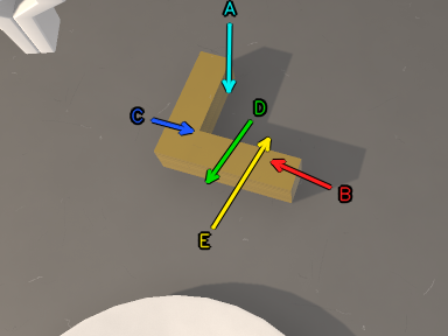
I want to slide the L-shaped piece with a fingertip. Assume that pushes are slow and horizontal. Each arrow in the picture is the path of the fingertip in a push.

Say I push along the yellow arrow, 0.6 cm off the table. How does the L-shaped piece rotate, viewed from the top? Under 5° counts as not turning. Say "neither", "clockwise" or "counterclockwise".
counterclockwise
